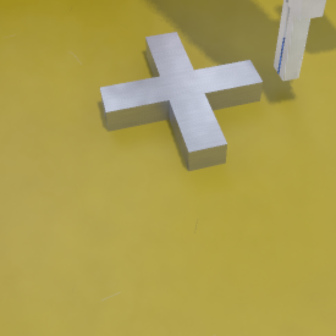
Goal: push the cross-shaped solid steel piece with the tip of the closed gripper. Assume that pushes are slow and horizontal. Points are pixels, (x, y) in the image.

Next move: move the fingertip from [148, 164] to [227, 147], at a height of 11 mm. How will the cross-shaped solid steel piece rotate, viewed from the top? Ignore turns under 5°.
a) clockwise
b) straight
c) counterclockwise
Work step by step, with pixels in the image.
In the image, it goes mostly right.
The center of mass is at [181, 94].
The push's line passes below the center of mass.
Pushing right, below the center of mass, turns it counterclockwise.
Answer: c
